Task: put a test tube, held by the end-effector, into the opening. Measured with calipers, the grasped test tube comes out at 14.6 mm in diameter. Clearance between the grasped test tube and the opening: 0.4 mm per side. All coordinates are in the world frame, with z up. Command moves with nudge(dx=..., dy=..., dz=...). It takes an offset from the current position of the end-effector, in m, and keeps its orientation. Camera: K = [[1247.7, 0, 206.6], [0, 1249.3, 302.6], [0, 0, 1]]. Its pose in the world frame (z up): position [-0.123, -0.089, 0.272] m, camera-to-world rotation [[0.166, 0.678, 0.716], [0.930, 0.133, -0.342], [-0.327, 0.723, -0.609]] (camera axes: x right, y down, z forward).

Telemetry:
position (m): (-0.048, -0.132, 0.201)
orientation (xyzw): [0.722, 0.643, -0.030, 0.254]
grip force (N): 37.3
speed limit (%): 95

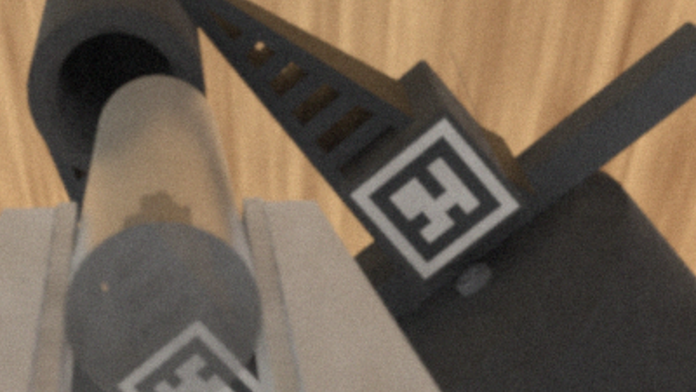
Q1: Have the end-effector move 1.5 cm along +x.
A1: nudge(dx=0.015, dy=0.000, dz=0.000)
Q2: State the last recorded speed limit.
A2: 95%
